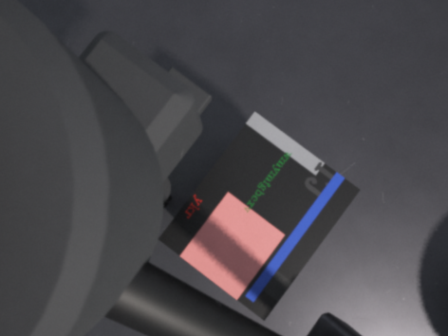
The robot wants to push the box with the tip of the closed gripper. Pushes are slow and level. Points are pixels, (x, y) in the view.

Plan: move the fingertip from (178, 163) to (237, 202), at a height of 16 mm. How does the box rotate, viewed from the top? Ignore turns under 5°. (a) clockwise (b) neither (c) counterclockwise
b
